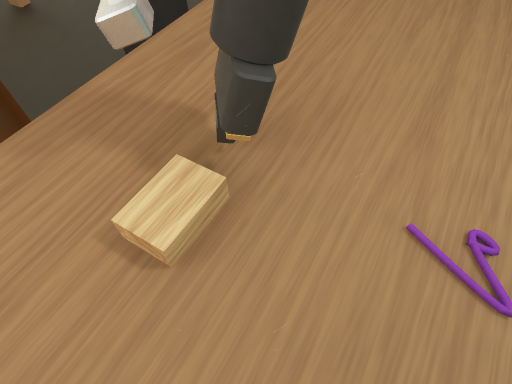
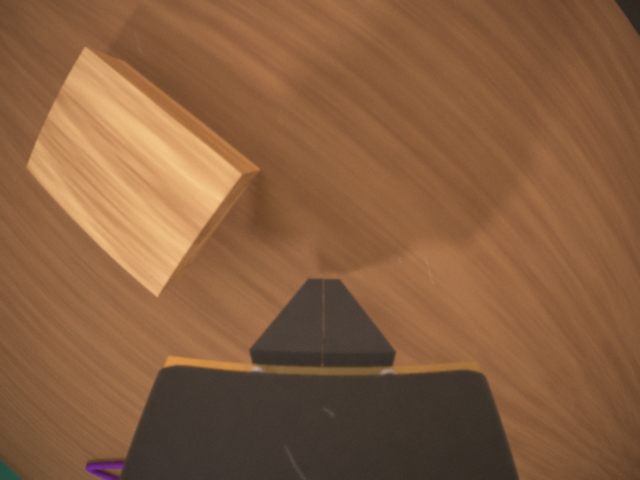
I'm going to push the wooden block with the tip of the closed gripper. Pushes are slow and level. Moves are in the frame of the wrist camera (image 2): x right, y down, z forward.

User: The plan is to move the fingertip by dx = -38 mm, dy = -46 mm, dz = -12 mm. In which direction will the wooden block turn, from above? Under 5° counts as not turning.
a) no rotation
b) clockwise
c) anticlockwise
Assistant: c
